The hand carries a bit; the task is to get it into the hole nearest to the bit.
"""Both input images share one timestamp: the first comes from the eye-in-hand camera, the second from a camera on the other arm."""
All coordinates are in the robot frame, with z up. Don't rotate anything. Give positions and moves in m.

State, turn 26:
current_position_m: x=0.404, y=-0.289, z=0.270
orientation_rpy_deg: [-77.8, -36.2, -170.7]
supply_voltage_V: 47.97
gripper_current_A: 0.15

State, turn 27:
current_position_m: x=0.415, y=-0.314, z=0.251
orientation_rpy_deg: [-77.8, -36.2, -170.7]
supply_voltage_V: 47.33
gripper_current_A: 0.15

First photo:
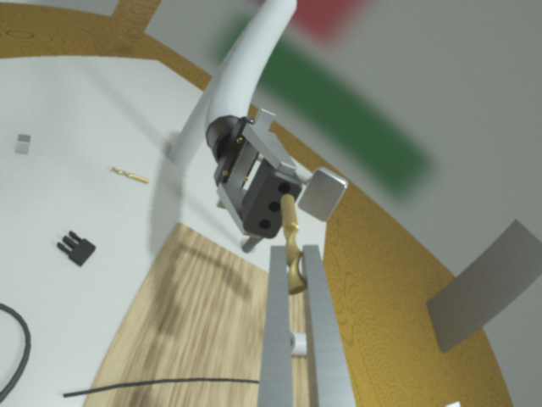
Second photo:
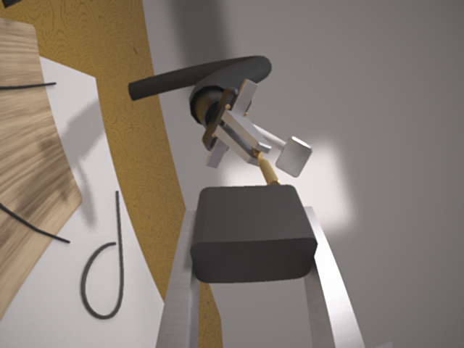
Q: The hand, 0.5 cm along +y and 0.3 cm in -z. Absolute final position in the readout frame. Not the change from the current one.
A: x=0.415, y=-0.309, z=0.248

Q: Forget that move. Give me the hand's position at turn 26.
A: x=0.404, y=-0.289, z=0.270
